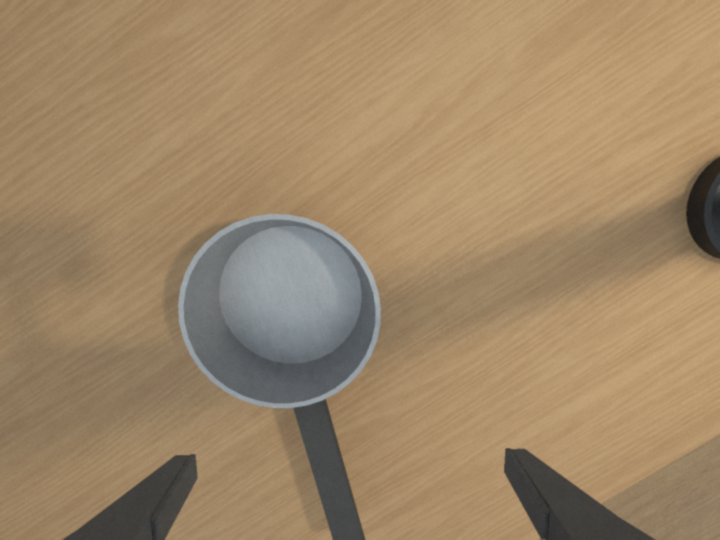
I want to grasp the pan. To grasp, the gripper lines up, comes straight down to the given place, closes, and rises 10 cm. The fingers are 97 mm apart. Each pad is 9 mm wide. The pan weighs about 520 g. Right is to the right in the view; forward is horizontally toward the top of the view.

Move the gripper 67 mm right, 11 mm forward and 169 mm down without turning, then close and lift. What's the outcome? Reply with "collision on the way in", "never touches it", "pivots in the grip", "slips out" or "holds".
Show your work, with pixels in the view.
Open fingertips: [376, 296] and [510, 295]
Their height above the table: 39 mm
Way in: a finger hits the pan at [377, 307].
Answer: collision on the way in

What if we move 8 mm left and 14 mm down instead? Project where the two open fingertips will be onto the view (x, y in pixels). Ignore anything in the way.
[188, 438] and [465, 433]

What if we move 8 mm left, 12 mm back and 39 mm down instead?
[213, 429] and [447, 425]

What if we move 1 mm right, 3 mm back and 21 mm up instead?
[174, 527] and [536, 518]

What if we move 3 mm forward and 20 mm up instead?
[168, 504] and [532, 496]

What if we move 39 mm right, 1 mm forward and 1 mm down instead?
[322, 457] and [622, 451]

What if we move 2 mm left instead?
[190, 465] and [497, 459]

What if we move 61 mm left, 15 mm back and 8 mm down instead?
[25, 492] and [316, 486]

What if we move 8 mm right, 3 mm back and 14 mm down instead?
[237, 446] and [512, 441]
